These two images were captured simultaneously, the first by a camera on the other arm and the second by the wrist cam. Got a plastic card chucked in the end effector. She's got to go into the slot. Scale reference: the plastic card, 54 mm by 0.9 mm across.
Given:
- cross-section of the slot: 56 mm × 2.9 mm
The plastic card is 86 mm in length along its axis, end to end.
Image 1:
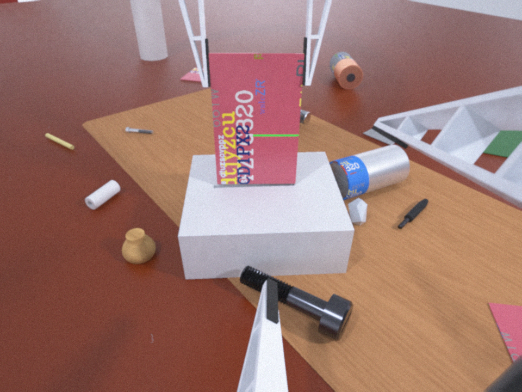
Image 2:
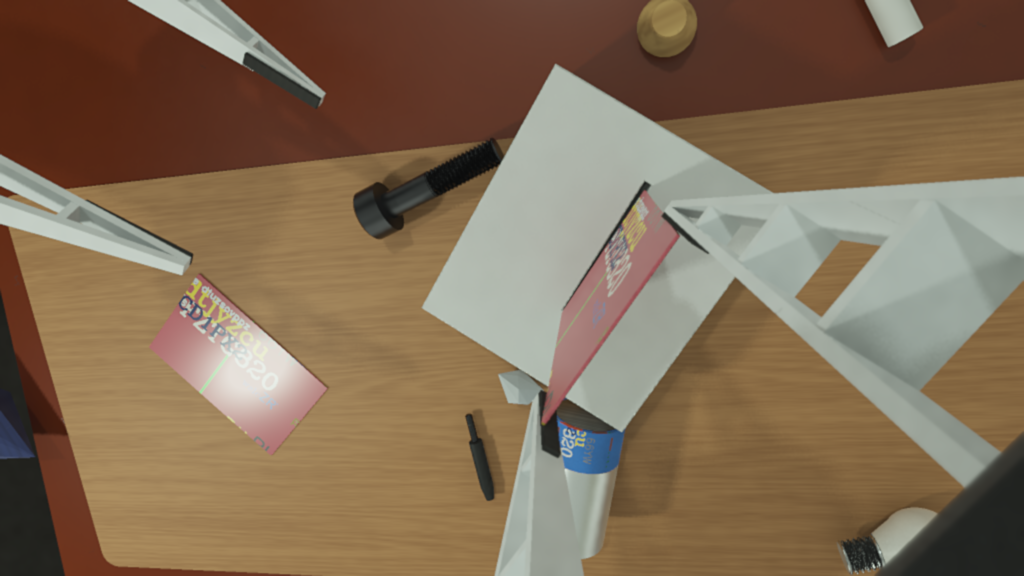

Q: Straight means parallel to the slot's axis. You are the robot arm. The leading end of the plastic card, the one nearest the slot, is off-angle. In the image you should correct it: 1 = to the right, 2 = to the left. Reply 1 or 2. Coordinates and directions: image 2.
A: 1

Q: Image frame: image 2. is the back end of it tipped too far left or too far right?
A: right

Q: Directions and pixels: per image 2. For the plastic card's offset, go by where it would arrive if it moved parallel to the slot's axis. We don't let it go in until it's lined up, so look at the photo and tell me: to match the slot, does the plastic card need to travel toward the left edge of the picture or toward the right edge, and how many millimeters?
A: Toward the right edge, 1 mm
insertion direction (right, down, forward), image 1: [0.00, 0.80, 0.60]
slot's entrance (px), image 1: (254, 185)
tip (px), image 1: (256, 183)
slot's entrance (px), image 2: (605, 249)
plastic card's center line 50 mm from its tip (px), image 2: (604, 291)

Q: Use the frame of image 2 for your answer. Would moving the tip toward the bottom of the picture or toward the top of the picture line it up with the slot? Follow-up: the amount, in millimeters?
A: up, 1 mm

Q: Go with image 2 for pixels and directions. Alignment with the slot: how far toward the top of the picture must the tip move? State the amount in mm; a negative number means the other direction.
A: 1
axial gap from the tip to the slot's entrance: 1 mm
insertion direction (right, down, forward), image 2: [0.19, -0.23, 0.96]

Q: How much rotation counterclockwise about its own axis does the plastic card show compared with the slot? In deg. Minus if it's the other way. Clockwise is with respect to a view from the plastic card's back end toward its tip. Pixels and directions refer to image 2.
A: -1
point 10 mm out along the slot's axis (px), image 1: (253, 173)
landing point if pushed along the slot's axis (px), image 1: (256, 185)
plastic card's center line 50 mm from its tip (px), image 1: (256, 114)
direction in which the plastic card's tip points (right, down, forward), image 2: [0.14, -0.27, 0.95]
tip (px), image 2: (602, 254)
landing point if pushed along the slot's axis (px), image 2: (602, 253)

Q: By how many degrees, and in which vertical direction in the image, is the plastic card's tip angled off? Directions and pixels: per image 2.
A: 2° up

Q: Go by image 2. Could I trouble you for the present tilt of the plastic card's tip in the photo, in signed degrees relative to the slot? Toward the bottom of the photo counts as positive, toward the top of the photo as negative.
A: -2°
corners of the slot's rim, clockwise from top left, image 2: (644, 180), (651, 184), (568, 313), (562, 309)

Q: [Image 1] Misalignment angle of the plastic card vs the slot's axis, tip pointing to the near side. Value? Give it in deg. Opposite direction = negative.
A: 4
